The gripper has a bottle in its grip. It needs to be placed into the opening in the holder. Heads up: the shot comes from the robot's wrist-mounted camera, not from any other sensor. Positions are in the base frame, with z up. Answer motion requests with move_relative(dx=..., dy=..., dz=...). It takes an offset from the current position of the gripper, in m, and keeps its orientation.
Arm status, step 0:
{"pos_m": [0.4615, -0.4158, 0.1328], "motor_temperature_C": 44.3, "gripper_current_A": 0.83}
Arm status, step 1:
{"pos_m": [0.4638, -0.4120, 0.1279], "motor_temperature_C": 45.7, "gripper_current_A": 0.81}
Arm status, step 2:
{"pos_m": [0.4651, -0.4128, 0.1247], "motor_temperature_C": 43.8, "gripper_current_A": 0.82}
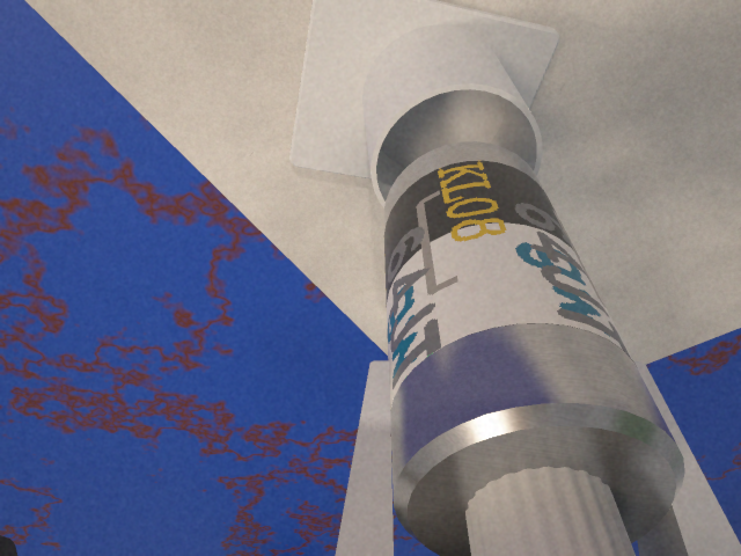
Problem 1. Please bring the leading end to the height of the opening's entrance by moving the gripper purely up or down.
move_relative(dx=0.0000, dy=0.0000, dz=-0.0176)

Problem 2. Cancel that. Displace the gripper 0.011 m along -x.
move_relative(dx=-0.0110, dy=0.0000, dz=0.0000)
